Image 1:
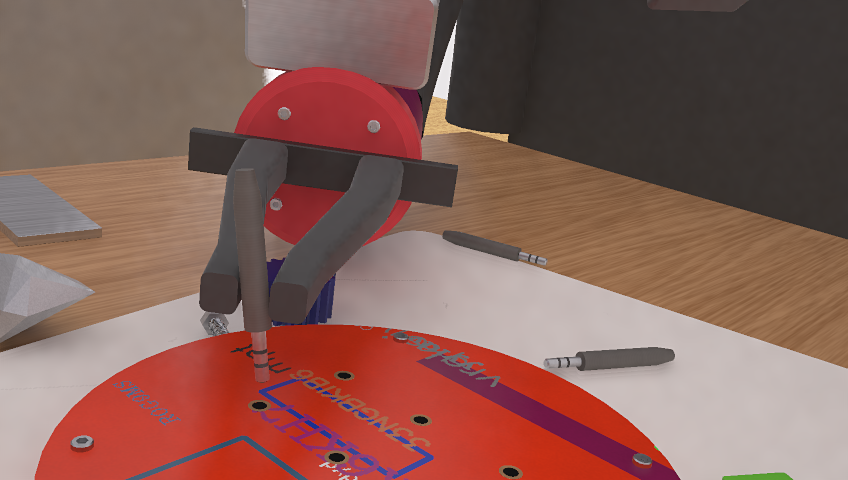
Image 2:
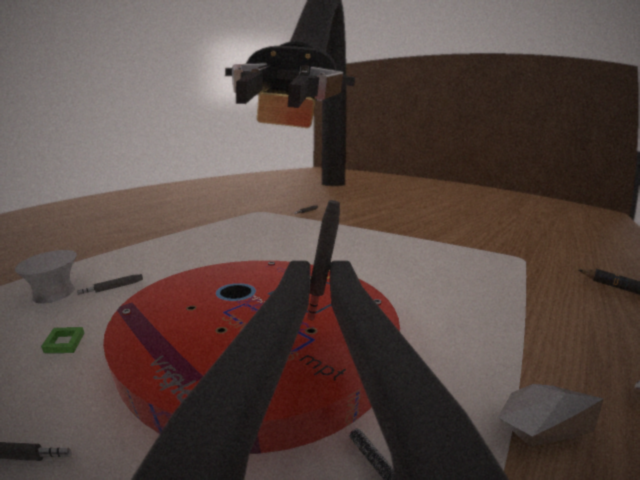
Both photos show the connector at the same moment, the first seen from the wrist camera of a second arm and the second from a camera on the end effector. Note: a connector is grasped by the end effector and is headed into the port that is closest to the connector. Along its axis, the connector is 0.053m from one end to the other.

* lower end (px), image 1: (262, 381)
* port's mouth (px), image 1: (259, 405)
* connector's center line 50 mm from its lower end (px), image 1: (245, 183)
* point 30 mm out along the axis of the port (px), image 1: (268, 295)
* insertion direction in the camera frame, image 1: [-0.13, 0.95, 0.30]
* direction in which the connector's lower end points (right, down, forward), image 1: [0.04, 0.97, 0.23]
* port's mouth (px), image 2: (311, 330)
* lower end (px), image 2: (310, 319)
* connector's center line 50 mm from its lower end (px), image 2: (332, 210)
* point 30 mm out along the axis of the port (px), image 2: (311, 269)
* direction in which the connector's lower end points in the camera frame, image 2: [-0.18, 0.92, 0.36]
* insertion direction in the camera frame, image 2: [-0.01, 0.96, 0.29]
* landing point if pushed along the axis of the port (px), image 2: (310, 331)
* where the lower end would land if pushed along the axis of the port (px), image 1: (260, 404)
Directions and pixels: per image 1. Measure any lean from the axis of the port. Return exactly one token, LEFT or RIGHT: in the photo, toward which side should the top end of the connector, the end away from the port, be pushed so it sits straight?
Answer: RIGHT
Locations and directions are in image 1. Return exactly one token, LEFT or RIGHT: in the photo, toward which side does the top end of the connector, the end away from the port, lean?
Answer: LEFT
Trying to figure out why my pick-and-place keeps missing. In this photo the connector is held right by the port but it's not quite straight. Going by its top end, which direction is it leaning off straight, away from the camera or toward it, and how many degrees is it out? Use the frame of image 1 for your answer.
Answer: Away from the camera, 6°
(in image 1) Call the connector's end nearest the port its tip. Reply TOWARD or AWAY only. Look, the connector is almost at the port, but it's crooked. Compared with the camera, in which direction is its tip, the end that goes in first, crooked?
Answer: TOWARD
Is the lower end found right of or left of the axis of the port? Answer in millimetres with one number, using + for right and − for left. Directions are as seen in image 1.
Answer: 0.3
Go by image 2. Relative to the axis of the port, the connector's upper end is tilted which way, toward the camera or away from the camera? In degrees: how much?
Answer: toward, 5°
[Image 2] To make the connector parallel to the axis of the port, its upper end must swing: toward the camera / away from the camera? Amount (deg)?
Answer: away, 5°
